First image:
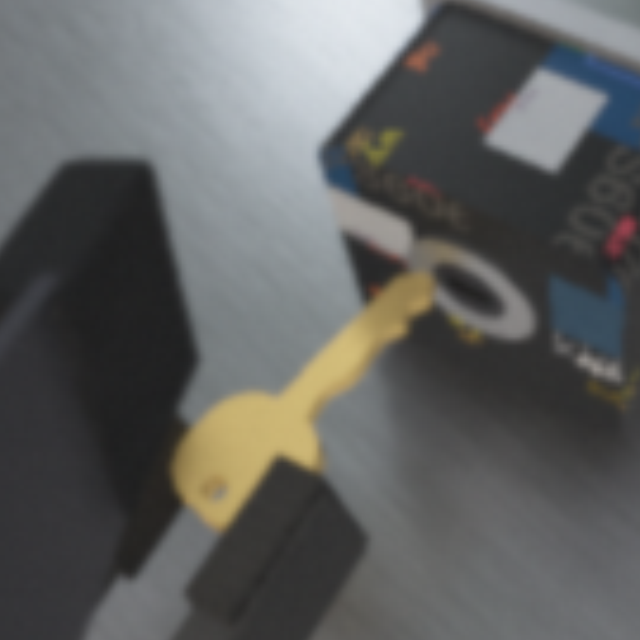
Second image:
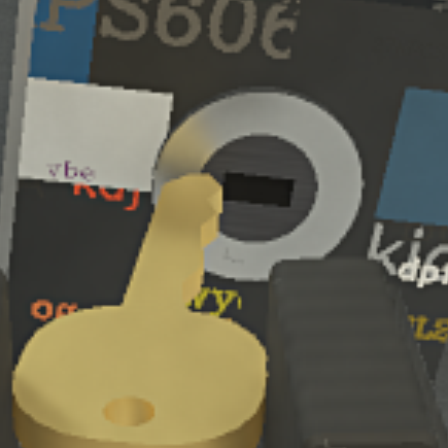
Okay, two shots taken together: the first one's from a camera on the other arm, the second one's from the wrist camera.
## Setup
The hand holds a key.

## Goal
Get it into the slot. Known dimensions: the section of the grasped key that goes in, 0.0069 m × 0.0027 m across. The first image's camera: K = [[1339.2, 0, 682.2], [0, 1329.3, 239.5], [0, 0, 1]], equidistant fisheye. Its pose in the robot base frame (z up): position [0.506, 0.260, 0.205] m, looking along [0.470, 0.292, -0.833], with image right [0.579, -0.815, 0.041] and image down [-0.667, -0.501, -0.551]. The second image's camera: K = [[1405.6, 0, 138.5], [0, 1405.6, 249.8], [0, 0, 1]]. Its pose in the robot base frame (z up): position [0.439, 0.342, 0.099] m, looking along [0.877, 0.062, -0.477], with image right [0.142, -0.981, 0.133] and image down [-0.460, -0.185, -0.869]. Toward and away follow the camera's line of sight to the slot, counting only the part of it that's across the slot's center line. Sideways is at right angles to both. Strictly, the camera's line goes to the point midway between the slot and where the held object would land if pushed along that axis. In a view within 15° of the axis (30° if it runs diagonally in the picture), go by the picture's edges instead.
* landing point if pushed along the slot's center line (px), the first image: (433, 273)
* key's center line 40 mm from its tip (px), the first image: (244, 468)
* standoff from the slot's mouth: 1.2 mm
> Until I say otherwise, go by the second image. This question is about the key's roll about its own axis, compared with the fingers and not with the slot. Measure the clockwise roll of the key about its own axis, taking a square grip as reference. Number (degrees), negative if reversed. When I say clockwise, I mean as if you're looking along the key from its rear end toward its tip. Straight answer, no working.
1.3
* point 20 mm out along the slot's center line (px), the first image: (397, 395)
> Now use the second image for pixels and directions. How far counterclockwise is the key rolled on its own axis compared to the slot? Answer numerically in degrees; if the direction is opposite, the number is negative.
7.5
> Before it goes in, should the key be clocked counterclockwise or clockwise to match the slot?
clockwise
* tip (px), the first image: (429, 279)
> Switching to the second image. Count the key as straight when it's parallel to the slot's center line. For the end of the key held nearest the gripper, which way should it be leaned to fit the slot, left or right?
right
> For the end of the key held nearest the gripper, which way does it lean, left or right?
left
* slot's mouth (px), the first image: (469, 290)
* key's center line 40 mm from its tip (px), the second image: (140, 394)
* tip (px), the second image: (200, 186)
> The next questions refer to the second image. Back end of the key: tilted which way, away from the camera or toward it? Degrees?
Toward the camera, 2.7°
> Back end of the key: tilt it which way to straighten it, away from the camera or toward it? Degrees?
Away from the camera, 2.7°
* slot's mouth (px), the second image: (257, 189)
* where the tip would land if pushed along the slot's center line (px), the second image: (199, 181)
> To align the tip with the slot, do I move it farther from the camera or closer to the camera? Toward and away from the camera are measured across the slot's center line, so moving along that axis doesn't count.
farther
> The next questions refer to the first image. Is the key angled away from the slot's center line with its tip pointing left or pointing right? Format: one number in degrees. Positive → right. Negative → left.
9.0
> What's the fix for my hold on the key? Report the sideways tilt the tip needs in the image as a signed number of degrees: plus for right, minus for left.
-9.0°
